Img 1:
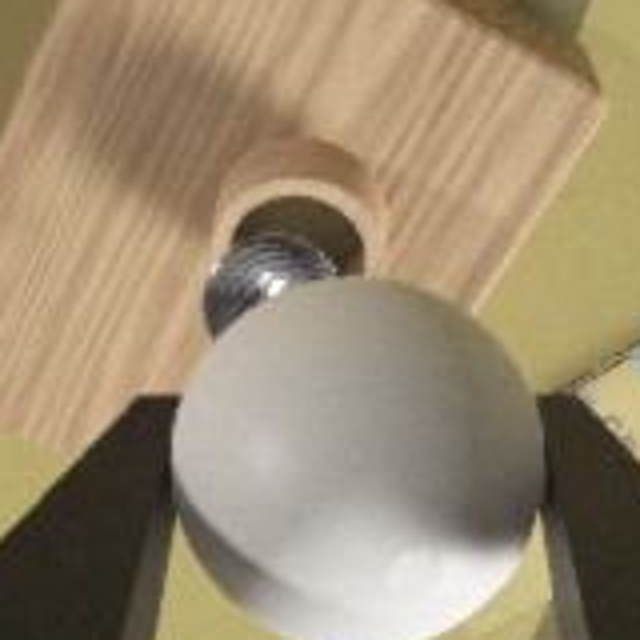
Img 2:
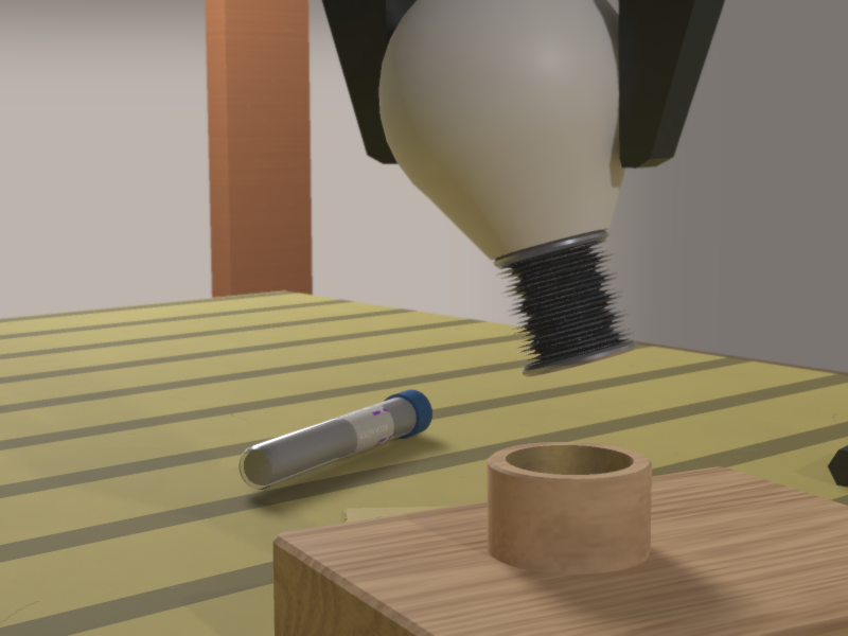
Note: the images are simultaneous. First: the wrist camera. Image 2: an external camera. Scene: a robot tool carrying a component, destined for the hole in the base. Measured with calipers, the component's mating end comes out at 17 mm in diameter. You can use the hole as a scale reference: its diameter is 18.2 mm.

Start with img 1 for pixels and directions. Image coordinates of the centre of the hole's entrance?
(296, 260)
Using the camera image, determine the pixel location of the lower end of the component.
(268, 295)
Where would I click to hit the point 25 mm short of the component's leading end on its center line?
(322, 396)
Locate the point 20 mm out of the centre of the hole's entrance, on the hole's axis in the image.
(289, 334)
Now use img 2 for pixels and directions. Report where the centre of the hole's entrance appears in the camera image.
(569, 459)
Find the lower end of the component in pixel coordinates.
(580, 362)
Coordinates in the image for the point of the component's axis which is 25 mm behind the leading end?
(534, 188)
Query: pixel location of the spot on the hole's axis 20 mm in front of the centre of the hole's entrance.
(570, 320)
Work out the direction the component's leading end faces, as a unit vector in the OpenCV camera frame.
[0.25, 0.97, -0.01]
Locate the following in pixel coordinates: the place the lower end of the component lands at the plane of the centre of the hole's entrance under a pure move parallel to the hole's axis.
(579, 465)
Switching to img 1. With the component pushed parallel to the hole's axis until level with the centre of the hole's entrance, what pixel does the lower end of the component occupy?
(274, 243)
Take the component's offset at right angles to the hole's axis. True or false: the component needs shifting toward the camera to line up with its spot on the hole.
False
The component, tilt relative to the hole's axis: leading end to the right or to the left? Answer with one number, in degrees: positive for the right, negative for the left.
-17
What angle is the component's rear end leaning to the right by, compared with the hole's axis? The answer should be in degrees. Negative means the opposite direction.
17
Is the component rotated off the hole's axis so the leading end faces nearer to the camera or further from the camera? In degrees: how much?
3 deg further
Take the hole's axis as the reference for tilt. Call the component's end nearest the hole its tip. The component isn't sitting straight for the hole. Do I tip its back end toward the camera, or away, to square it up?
Away
